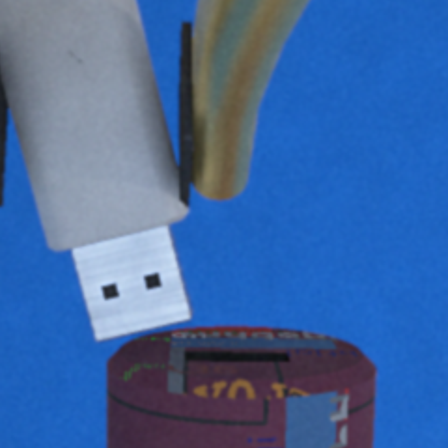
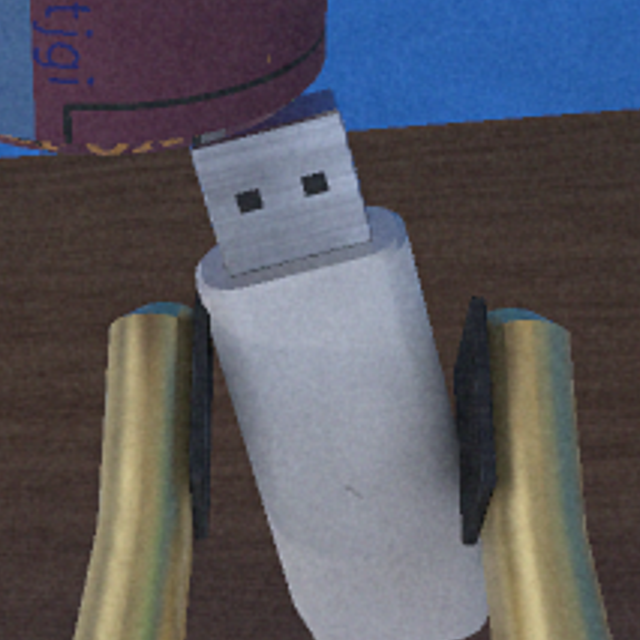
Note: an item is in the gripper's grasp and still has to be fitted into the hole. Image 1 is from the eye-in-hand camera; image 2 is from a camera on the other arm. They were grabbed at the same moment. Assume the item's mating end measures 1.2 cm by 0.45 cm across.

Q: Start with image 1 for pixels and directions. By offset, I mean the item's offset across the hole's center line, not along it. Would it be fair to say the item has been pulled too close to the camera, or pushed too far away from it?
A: pushed

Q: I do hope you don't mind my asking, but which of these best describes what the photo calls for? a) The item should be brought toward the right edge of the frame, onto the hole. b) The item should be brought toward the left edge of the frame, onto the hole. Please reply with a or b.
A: a

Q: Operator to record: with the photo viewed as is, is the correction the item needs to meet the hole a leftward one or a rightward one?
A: Rightward

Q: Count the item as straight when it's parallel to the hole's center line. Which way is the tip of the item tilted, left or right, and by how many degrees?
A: Right, 14.7 degrees

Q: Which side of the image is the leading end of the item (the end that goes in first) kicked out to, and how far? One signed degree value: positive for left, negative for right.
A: -14.7°

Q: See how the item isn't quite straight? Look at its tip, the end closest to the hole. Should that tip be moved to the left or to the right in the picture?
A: Left
